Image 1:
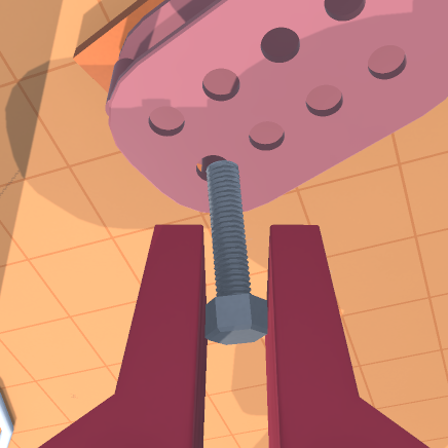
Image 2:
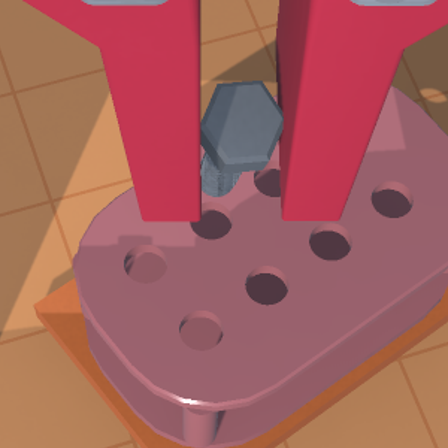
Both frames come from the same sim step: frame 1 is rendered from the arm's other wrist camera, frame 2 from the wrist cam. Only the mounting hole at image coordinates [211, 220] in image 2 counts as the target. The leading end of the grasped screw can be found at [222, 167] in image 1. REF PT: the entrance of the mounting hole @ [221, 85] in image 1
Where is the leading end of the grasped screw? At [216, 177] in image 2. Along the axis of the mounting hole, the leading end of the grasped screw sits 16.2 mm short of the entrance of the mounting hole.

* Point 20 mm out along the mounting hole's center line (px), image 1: [221, 160]
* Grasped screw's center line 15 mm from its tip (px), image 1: [230, 261]
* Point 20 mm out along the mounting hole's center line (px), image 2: [215, 127]
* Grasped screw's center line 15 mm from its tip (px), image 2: [230, 148]
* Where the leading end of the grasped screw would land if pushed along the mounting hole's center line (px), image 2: [212, 247]
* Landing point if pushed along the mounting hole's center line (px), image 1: [222, 107]

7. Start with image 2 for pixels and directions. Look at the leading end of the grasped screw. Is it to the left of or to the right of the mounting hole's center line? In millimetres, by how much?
0 mm

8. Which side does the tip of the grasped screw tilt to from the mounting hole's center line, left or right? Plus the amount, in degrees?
5.5 degrees left

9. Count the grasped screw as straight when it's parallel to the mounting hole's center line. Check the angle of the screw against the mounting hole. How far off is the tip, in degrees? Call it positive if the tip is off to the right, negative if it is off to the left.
-5.5°

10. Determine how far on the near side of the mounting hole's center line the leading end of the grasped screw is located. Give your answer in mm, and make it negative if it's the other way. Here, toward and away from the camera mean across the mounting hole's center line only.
4

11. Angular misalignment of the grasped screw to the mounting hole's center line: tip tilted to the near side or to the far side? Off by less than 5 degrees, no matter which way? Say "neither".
Far side

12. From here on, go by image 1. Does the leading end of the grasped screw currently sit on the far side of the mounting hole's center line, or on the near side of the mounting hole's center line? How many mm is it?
4 mm to the far side

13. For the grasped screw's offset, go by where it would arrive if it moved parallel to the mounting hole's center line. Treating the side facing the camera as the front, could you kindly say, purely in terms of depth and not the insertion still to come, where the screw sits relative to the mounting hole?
Behind it
